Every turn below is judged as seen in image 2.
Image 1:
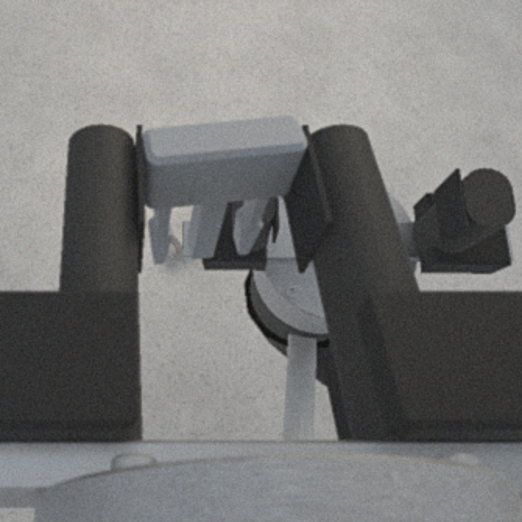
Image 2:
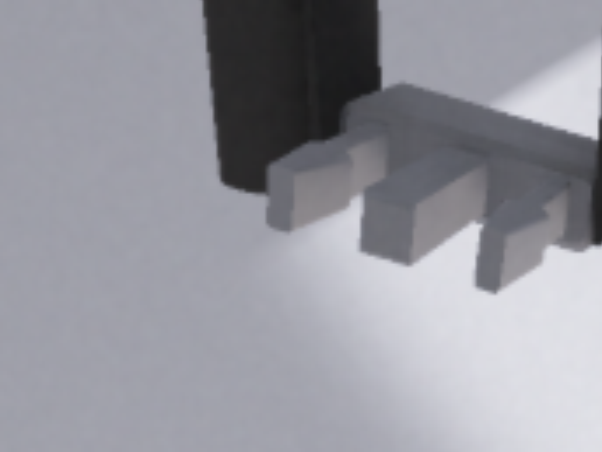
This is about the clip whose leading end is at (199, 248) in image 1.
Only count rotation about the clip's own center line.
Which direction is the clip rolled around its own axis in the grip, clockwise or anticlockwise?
Clockwise
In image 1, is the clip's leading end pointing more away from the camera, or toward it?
Away
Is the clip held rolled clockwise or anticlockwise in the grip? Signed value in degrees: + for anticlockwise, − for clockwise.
-7
